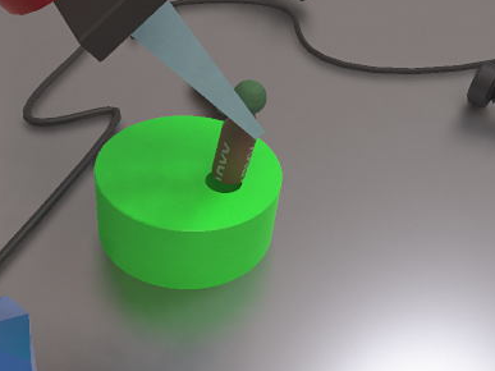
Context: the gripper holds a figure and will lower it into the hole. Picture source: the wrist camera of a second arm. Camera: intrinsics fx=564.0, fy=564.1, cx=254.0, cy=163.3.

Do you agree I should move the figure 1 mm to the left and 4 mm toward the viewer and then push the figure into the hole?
No. Swing the figure's top 7° to the left and 6° away from the viewer, pivoting on its leading end. Then make that move, and slide it straight in.
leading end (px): (228, 172)
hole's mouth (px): (223, 181)
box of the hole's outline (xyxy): [205, 169, 242, 193]
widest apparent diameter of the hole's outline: 37 px
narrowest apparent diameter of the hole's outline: 23 px
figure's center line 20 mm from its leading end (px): (239, 131)
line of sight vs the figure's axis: 46°
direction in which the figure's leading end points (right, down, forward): [-0.23, 0.70, 0.67]
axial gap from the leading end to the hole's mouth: 1 mm
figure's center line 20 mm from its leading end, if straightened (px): (233, 126)
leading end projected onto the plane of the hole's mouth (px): (228, 174)
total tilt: 9°
